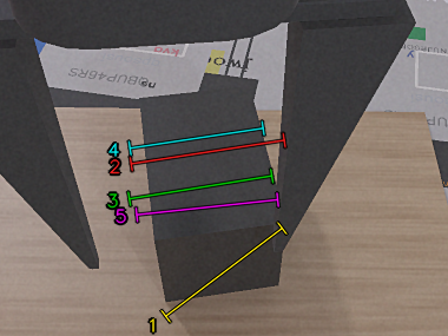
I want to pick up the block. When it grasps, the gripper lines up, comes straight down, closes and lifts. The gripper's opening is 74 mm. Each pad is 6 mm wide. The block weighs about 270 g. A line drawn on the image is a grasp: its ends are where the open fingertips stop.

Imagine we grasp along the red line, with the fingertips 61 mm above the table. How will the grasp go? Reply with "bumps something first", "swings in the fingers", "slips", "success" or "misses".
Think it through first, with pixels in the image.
Open fingertips: (131, 163) and (284, 140)
Way in: clear.
Between the pads: nothing. They close 5 mm short of it.
Answer: misses
